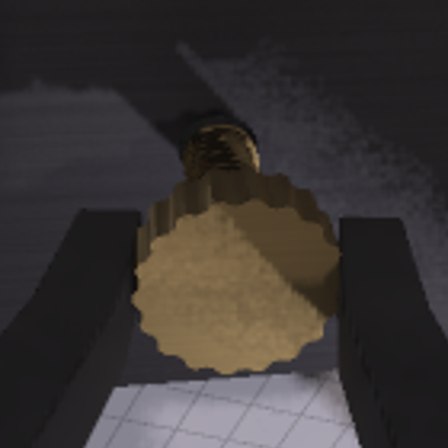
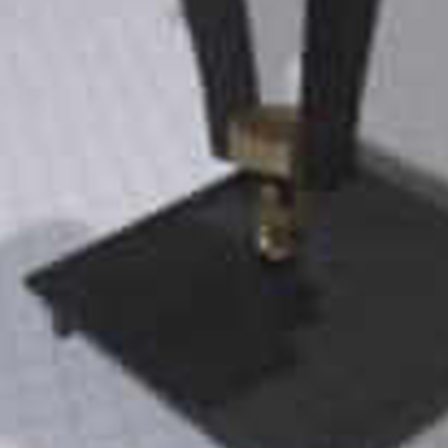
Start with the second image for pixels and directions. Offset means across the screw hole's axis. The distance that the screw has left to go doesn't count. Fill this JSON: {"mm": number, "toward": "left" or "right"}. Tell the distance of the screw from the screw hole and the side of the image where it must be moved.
{"mm": 0.7, "toward": "left"}
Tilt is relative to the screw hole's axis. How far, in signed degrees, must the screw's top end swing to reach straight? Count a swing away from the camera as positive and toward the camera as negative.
-6°
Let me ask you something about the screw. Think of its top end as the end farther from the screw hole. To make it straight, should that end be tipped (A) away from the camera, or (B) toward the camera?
B
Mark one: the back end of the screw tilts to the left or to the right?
right
